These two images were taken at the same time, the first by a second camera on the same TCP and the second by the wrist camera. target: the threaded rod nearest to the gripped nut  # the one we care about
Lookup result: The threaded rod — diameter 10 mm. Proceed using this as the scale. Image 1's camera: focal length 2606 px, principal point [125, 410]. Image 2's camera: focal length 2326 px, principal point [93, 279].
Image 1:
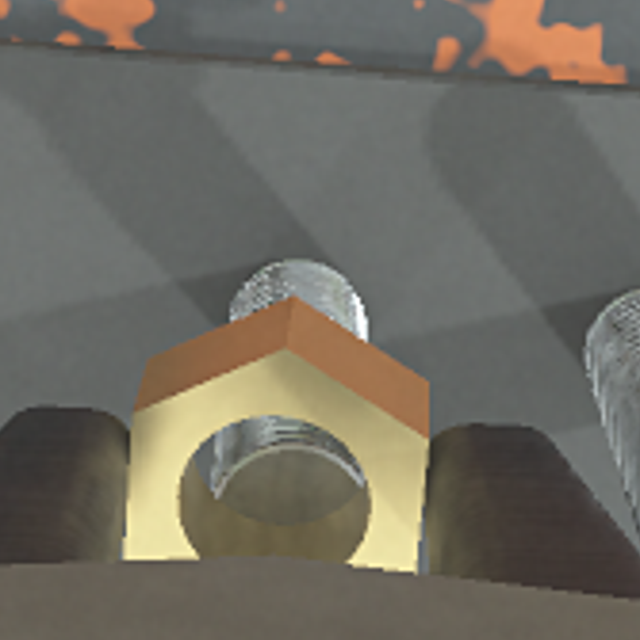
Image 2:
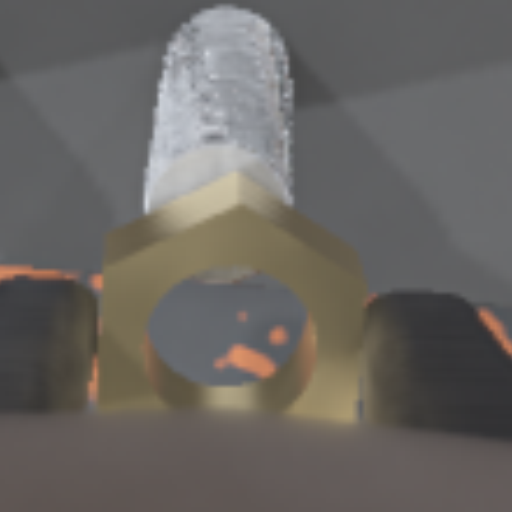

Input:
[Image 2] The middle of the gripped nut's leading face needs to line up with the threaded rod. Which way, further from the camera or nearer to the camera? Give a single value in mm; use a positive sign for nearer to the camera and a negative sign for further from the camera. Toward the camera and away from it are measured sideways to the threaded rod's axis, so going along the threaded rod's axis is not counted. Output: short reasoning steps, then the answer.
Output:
Image 2: leading end at [225, 309], threaded rod at [217, 215]
Image 1: leading end at [282, 442], threaded rod at [292, 521]
Let g be the gap along the axis, d the offset away from image 2's camera, and s the offset to the right in image 2
s ≈ 0.8 mm
In image 2 it looks 6.0 mm out along the axis: 0.31 g + 0.95 d - 0.01 s = 6.0
In image 1 it looks -4.5 mm out along the axis: 0.37 g - 0.93 d - 0.03 s = -4.5
Solving: g = 2.1 mm, d = 5.6 mm
So: 5.6
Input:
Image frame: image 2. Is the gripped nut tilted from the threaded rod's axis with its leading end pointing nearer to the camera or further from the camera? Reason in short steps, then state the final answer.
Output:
If it were straight, the gripped nut would be seen about 20° from end-on
It's seen about 17° from end-on
Its rear end leans 20 - 17 = 3° nearer to the camera, so its leading end points further from the camera
So: Further
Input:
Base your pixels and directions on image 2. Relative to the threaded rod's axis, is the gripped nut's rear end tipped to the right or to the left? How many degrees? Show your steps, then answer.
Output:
Leading end at [225, 309]
10 mm back along its center line: [230, 357]
If it were straight, that would be at [222, 366]
The difference has a component of 7.1 px to the right
At about 16.6 px/mm, that's 7.1 / 16.6 = 0.4 mm
Its rear end leans asin(0.4 / 10) = 2° that way, so its leading end points to the left
So: Right, 2°
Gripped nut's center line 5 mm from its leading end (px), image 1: [277, 478]
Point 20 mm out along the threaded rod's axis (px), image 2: [211, 325]
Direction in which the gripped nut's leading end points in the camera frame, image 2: [0.02, -0.28, 0.96]
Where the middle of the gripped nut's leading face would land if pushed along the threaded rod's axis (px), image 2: [225, 298]
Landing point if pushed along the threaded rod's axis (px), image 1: [283, 430]
